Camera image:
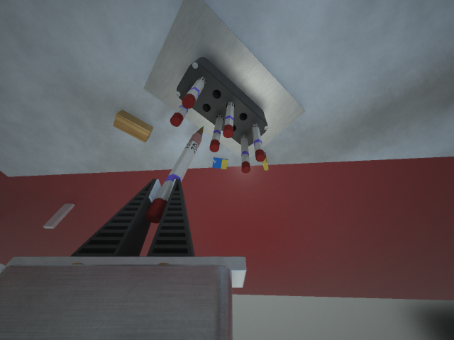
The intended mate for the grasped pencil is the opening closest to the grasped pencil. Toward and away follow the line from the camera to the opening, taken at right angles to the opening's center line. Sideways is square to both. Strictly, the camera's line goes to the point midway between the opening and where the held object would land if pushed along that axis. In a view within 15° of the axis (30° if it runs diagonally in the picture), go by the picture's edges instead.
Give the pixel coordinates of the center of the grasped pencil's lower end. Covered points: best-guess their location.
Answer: (203, 126)
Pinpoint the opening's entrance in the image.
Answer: (206, 107)
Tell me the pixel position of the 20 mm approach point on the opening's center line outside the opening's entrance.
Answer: (204, 113)
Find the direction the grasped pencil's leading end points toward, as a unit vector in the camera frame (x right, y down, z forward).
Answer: [0.13, -0.64, 0.76]
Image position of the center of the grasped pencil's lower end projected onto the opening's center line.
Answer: (199, 125)
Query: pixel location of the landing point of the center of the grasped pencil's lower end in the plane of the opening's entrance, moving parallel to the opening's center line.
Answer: (209, 108)
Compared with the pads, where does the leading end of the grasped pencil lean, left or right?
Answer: right
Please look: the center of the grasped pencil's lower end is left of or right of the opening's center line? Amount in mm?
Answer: right, 4.1 mm
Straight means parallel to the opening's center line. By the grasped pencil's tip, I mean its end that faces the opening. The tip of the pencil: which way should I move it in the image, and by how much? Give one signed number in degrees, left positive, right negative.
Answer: 5°
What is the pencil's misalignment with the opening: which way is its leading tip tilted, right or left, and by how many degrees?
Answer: Right, 5 degrees
